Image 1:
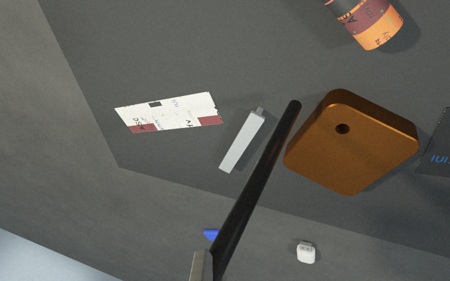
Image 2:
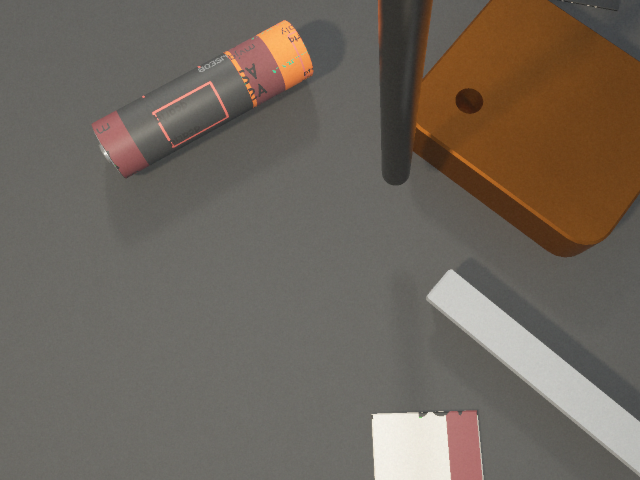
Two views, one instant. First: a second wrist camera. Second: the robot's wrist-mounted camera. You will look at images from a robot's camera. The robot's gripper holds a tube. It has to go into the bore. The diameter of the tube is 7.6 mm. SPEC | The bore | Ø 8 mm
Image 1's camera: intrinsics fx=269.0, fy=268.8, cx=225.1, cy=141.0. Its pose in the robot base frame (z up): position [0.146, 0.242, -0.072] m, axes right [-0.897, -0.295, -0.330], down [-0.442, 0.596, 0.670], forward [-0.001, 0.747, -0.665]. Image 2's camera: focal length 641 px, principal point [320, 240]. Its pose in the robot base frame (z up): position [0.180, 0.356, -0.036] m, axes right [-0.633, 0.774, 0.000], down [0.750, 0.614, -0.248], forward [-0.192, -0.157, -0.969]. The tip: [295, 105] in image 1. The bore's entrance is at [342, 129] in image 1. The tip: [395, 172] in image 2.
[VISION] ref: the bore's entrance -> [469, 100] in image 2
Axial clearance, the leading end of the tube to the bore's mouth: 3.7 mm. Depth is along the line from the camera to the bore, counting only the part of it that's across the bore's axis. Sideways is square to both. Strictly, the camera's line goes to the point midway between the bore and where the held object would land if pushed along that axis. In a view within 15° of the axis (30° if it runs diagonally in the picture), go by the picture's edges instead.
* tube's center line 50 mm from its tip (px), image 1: [266, 161]
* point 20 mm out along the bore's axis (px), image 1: [341, 152]
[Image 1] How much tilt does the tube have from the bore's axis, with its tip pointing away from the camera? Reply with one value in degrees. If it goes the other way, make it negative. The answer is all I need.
4.5
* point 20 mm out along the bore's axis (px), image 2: [486, 65]
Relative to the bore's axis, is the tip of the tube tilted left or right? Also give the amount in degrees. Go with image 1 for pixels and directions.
right, 5.8 degrees
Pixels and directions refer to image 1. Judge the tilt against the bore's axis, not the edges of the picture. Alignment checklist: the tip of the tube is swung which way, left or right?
right
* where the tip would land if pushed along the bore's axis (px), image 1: [296, 102]
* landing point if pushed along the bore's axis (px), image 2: [394, 176]
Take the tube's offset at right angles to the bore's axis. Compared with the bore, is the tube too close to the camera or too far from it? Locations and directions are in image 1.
Too close
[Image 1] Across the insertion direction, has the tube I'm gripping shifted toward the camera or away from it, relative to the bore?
It has shifted toward the camera.
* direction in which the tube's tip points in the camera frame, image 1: [0.43, -0.59, 0.68]
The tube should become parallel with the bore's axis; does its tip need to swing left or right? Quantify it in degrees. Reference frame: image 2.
left, 3.5 degrees
